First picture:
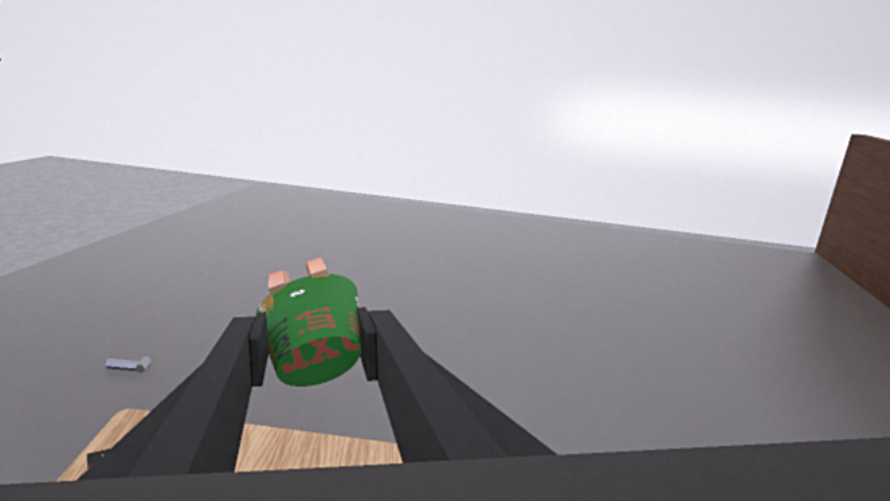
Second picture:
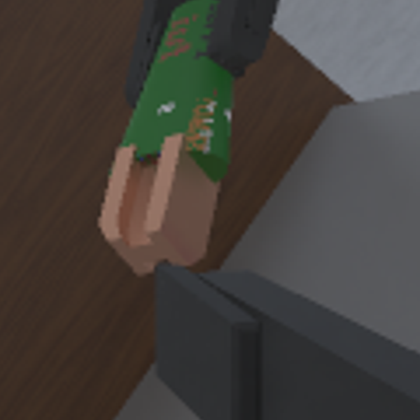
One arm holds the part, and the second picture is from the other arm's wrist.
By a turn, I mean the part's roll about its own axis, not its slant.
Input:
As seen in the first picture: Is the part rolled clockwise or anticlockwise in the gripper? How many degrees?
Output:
16° anticlockwise
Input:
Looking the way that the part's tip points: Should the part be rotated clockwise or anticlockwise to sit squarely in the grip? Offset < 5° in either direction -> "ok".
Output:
clockwise
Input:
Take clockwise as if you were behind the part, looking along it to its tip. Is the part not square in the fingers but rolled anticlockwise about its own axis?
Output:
yes
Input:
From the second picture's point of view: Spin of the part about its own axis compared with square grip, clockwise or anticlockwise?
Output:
clockwise
